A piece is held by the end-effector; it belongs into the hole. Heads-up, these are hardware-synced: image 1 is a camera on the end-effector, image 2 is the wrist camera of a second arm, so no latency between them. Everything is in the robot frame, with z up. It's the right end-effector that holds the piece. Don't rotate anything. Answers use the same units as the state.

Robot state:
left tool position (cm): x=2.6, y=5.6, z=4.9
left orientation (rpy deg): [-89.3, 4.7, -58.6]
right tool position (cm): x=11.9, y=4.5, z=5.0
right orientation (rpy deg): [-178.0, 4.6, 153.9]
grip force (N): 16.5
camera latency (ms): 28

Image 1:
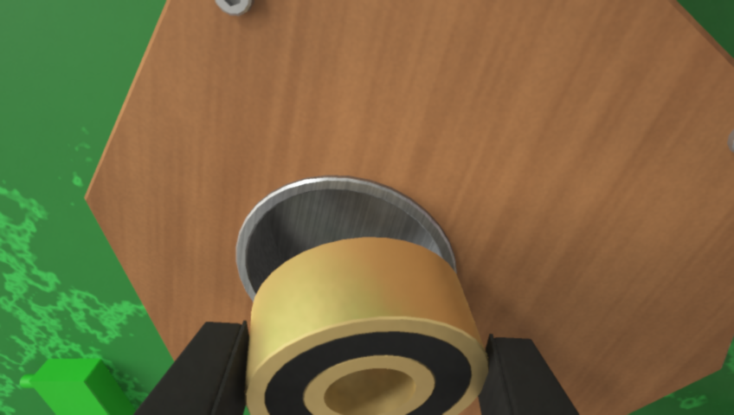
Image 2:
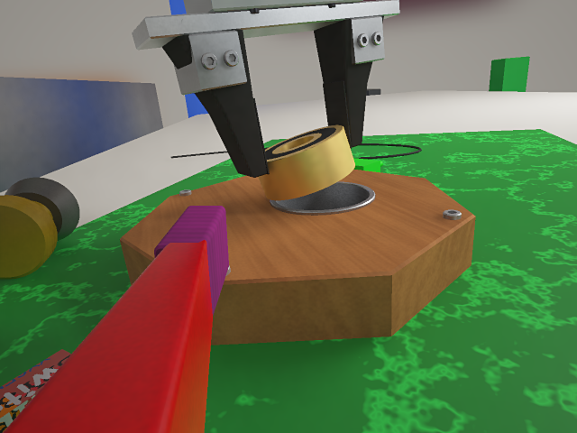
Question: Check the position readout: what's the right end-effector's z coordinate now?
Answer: 5.0

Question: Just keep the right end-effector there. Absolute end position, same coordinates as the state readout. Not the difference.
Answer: x=11.9, y=4.5, z=5.0
